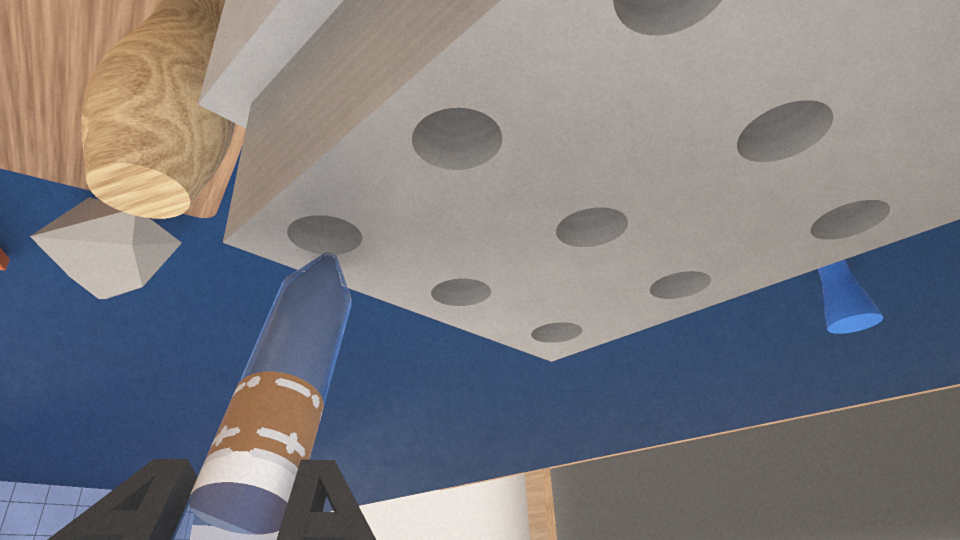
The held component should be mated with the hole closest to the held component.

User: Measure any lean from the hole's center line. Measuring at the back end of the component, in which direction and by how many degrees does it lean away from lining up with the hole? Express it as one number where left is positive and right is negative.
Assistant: +9°
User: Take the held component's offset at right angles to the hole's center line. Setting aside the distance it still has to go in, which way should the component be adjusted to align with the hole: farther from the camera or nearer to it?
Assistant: Nearer
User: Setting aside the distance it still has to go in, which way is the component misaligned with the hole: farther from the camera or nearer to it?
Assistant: Farther
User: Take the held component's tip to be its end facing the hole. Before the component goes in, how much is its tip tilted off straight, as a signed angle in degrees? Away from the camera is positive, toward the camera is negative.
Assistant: +20°
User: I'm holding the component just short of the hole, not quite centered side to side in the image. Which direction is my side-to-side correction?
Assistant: Leftward.
